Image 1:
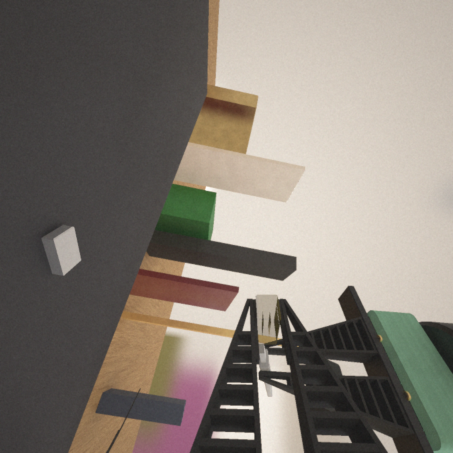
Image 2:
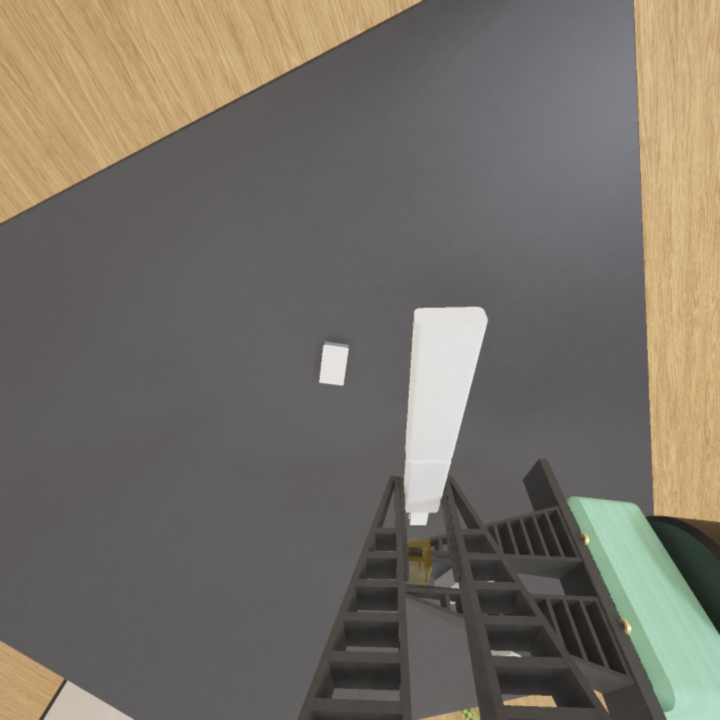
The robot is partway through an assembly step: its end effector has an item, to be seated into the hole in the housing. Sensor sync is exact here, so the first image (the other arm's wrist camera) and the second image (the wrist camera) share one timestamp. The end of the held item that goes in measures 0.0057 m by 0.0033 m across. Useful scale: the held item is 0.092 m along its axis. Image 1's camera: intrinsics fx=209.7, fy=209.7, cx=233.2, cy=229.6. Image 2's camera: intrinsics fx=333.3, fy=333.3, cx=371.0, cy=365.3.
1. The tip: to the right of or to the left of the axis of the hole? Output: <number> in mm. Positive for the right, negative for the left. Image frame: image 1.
-1

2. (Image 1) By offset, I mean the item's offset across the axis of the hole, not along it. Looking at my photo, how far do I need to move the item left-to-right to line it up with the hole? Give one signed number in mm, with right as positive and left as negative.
+1 mm

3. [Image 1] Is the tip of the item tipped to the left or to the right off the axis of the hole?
Left

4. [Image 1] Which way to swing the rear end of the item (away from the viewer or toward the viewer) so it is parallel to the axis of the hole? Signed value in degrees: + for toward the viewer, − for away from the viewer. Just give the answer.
3.0

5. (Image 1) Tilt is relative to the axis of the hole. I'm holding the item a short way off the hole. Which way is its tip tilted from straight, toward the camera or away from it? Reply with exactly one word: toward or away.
toward
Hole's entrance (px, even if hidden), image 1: (265, 331)
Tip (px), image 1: (261, 348)
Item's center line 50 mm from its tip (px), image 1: (266, 374)
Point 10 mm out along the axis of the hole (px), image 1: (264, 339)
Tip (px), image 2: (417, 520)
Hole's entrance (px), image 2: (414, 551)
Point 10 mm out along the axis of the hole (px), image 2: (416, 540)
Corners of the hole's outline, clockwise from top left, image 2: (407, 547), (421, 547), (422, 556), (407, 556)
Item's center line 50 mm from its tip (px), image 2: (429, 447)
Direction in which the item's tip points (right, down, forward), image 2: [0.04, 0.71, 0.71]
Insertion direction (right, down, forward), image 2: [0.00, 0.79, 0.62]
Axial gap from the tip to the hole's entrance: 23 mm
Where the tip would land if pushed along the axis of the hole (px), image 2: (412, 549)
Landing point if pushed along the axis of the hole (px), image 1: (263, 330)
